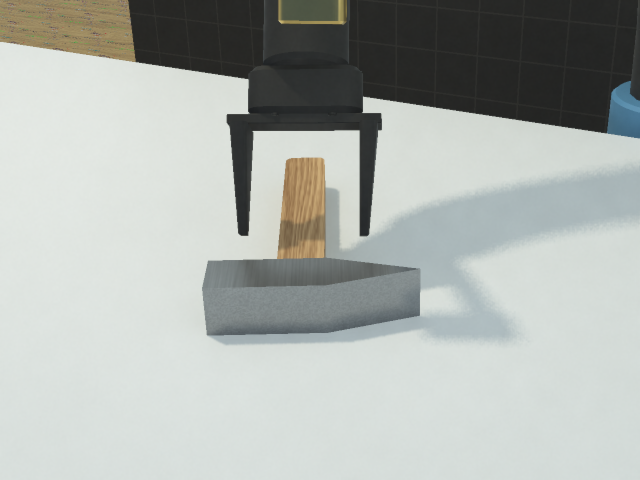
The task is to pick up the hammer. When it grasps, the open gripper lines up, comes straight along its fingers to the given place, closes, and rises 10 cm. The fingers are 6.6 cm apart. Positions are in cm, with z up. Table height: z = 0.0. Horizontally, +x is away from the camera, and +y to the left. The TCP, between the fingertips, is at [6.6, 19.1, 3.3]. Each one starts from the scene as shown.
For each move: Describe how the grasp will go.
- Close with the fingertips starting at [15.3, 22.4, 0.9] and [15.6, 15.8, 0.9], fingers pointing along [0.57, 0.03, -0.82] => It swings in the fingers, since they grip too far from its center of mass.
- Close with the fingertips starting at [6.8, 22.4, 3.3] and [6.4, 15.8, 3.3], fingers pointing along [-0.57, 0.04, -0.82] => The fingers miss it, and close on air.
